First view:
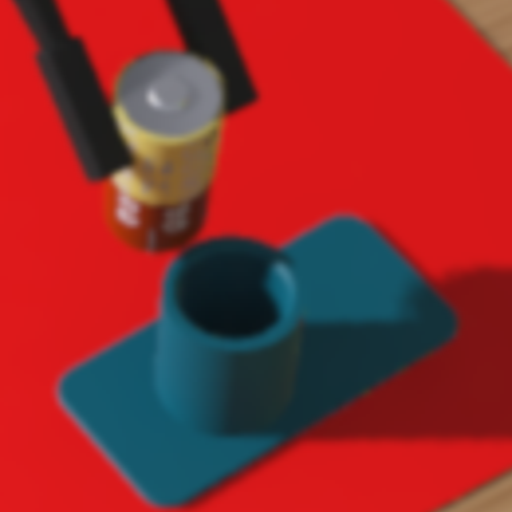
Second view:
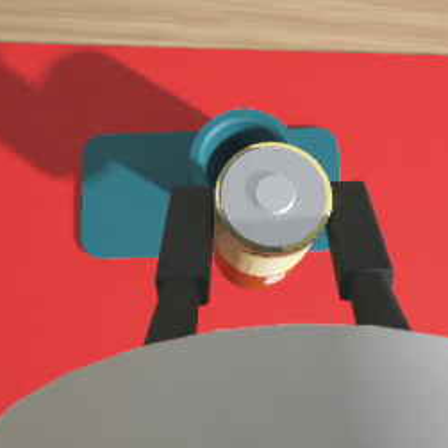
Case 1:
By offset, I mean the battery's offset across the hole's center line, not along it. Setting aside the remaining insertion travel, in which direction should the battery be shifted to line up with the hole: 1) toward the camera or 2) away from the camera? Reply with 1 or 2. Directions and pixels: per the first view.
1
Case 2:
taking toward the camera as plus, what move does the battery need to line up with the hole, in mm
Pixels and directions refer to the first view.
+21 mm
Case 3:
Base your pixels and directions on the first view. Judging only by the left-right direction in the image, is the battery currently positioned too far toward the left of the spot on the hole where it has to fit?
Yes
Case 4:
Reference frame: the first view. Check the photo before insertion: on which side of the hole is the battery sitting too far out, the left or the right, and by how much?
The left, 21 mm
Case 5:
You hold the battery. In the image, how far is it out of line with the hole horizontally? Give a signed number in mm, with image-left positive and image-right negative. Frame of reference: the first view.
+21 mm
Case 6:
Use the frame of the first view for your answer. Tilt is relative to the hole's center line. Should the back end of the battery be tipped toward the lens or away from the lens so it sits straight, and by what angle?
Away from the lens, 7.3°
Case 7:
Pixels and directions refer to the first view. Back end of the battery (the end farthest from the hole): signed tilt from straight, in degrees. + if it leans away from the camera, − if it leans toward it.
-7.3°
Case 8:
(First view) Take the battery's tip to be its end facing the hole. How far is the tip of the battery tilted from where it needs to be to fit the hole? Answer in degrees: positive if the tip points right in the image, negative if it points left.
-1.9°
